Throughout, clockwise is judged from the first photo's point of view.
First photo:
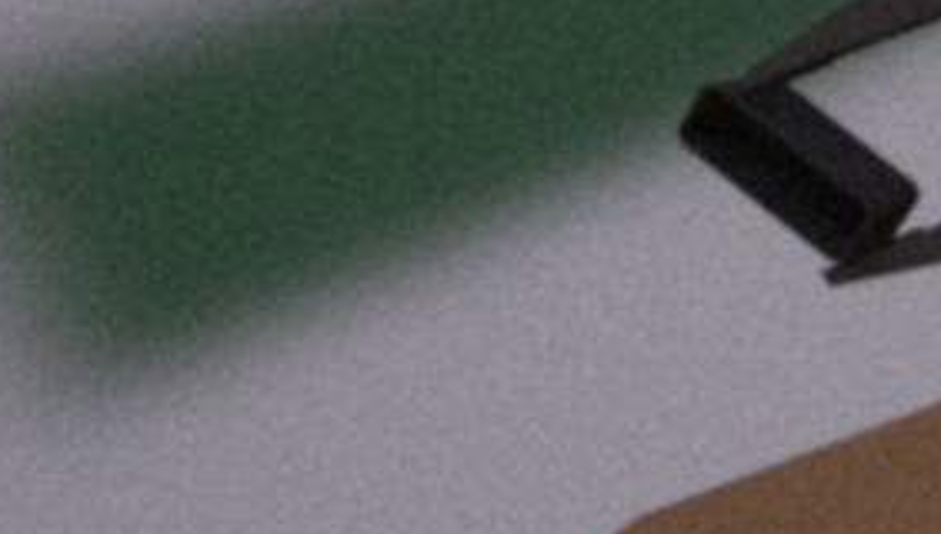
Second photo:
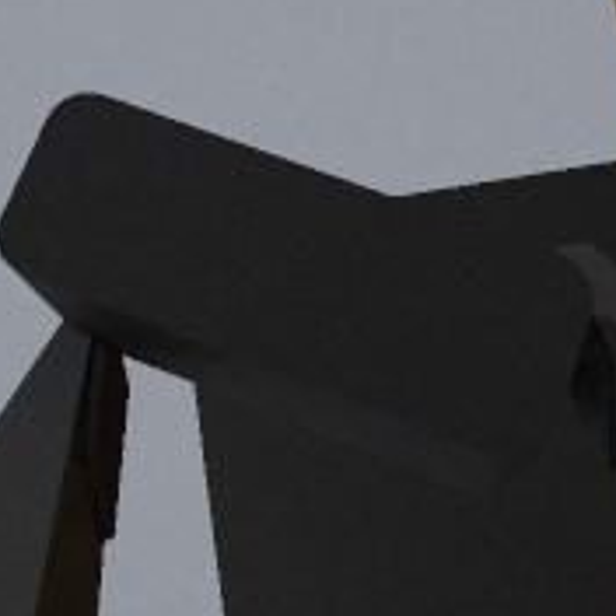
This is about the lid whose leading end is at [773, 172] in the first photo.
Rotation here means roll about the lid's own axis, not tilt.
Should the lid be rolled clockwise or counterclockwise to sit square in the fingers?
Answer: clockwise

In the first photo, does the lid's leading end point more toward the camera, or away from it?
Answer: toward

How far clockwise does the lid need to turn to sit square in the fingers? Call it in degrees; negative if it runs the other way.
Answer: +29
